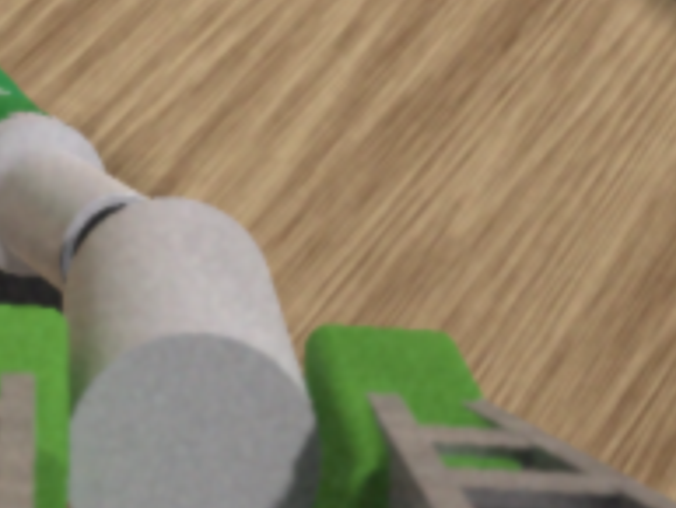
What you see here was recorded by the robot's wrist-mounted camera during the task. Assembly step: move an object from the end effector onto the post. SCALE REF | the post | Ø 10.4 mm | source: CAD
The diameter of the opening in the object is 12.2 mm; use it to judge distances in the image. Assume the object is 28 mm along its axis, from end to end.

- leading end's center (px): x=167, y=301
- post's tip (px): x=119, y=255
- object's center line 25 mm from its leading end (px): x=190, y=443
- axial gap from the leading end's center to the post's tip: 9 mm
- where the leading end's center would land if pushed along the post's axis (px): x=125, y=271
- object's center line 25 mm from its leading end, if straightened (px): x=309, y=401

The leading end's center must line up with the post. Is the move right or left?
left

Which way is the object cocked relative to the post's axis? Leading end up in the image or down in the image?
up

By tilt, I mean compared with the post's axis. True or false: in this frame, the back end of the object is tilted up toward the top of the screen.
False

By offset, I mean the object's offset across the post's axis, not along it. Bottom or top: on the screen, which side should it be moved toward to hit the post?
top
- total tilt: 19.6 degrees
